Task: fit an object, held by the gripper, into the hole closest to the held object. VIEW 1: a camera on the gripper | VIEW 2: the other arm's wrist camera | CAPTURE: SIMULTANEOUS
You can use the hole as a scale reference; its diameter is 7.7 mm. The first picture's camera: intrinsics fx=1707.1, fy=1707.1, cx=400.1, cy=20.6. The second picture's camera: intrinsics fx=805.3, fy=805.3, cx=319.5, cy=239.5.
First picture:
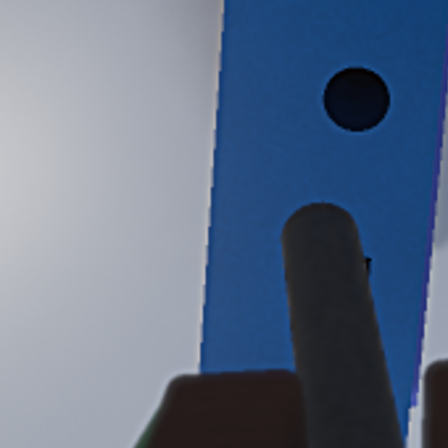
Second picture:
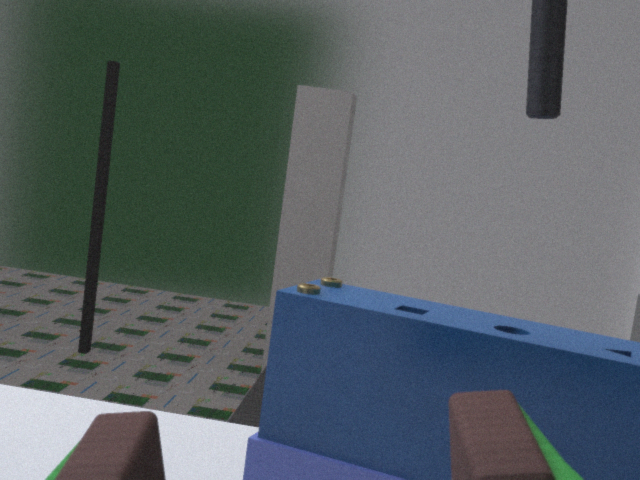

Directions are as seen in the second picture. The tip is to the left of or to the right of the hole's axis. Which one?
left

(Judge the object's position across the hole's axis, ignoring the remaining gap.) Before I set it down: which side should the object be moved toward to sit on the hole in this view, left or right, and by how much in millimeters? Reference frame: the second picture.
Right, 0.7 millimeters

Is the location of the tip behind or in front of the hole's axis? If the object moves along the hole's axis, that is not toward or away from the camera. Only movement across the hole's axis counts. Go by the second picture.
behind

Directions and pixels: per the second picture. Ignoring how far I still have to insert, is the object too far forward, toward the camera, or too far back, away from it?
It's too far back.

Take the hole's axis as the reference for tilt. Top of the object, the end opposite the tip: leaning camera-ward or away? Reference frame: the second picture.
Camera-ward

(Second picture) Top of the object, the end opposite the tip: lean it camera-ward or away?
Away

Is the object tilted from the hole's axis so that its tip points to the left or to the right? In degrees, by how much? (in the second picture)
right, 6 deg
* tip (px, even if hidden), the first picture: [319, 234]
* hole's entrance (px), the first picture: [356, 99]
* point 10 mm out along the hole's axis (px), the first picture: [351, 122]
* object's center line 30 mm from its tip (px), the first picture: [347, 407]
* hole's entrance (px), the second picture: [511, 330]
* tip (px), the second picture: [542, 118]
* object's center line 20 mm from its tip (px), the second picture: [548, 17]
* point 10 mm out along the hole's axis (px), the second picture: [519, 284]
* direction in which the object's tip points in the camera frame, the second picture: [0.00, 0.98, 0.21]
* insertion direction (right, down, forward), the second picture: [-0.13, 0.99, 0.11]
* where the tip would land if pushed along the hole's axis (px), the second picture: [508, 328]
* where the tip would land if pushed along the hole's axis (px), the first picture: [347, 105]

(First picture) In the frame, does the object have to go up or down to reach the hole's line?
It has to go up in the frame.

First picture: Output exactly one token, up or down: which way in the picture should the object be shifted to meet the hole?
up
